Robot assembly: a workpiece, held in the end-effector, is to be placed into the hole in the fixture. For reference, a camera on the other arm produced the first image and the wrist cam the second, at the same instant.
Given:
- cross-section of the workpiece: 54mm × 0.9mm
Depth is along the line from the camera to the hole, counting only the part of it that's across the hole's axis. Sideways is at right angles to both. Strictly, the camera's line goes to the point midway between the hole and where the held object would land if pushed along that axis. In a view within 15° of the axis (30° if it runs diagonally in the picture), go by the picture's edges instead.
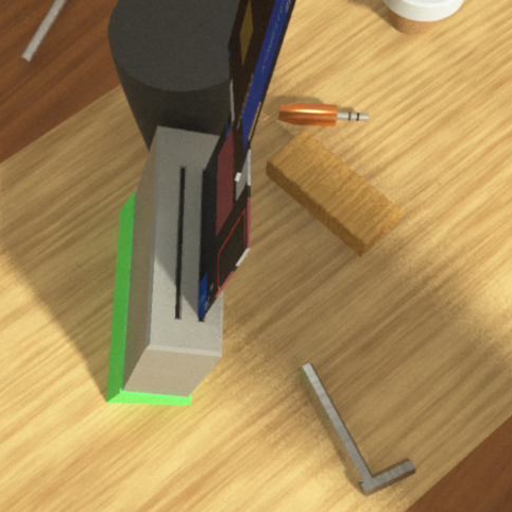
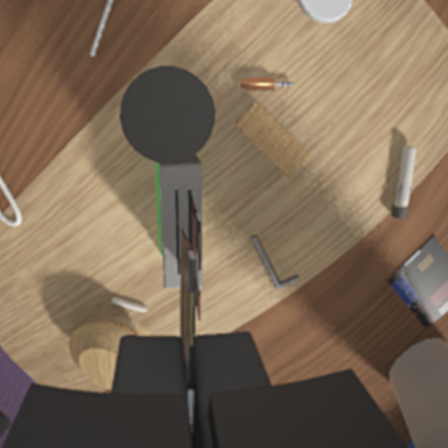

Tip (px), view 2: [181, 292]
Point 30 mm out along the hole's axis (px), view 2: [180, 255]
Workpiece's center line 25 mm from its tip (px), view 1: [259, 15]
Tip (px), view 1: [232, 108]

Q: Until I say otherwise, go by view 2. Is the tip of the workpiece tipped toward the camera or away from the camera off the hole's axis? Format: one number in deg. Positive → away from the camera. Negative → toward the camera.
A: 18

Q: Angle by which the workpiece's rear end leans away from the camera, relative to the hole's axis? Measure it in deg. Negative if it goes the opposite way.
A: -18

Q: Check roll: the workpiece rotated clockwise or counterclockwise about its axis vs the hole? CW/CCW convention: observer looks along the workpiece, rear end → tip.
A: Clockwise

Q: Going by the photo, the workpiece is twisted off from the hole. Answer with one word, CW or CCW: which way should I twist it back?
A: CCW

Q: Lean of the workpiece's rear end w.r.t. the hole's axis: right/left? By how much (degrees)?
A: 0°

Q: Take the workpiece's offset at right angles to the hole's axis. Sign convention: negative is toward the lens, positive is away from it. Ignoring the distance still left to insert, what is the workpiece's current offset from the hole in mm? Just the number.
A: -1.8

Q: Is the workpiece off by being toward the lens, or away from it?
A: Toward the lens, 1.8 mm.
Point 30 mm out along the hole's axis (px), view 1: [202, 193]
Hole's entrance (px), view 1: [180, 239]
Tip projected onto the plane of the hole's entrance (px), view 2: [174, 232]
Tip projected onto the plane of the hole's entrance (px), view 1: [175, 233]

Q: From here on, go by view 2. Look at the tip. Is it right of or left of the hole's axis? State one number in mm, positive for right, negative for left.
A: -1.7

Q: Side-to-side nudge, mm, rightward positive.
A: 1.7 mm
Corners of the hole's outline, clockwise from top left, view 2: [175, 192], [178, 192], [179, 272], [177, 272]
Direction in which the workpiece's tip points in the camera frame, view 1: [-0.20, 0.62, 0.76]
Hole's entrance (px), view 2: [177, 234]
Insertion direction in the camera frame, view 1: [-0.23, 0.35, 0.91]

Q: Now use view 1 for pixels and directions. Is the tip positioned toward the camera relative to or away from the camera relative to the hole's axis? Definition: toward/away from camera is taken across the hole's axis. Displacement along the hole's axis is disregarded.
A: Away

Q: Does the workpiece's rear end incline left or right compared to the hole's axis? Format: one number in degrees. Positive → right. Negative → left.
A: -8
